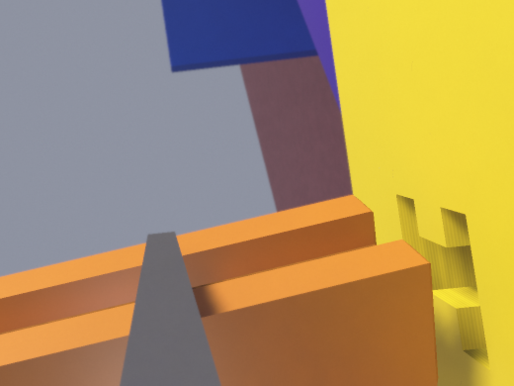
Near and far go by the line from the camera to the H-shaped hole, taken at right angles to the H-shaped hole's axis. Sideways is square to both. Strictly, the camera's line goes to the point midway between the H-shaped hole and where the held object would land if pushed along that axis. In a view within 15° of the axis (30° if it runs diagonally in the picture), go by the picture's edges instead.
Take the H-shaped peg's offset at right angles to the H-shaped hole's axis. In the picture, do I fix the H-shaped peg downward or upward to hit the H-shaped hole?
Fix it upward in the picture.

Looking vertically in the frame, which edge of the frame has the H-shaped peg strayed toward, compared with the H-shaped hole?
The bottom edge

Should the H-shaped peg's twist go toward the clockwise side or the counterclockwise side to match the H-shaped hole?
counterclockwise

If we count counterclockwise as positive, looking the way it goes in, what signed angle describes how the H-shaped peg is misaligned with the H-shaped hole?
-19°

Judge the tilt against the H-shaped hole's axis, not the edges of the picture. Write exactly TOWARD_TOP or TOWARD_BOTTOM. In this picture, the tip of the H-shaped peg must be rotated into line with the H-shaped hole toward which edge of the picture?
TOWARD_BOTTOM

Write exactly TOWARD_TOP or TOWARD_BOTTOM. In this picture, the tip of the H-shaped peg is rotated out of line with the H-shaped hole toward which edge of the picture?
TOWARD_TOP
